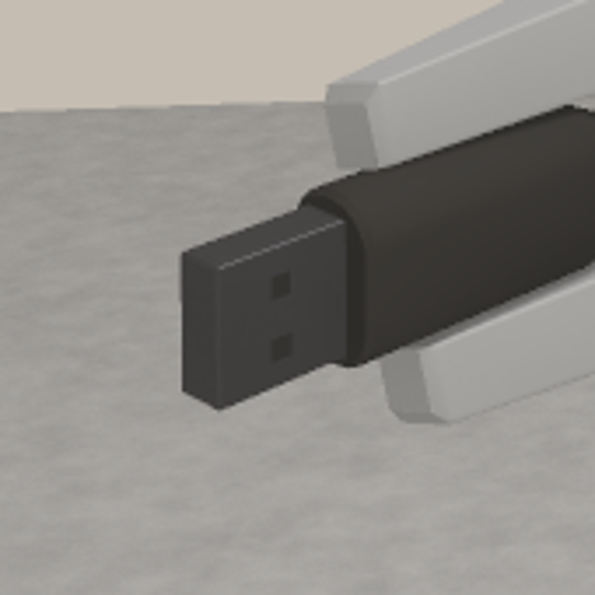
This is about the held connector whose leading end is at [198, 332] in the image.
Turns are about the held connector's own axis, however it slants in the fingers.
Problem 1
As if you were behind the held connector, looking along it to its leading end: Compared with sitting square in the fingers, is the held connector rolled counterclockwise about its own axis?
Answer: yes
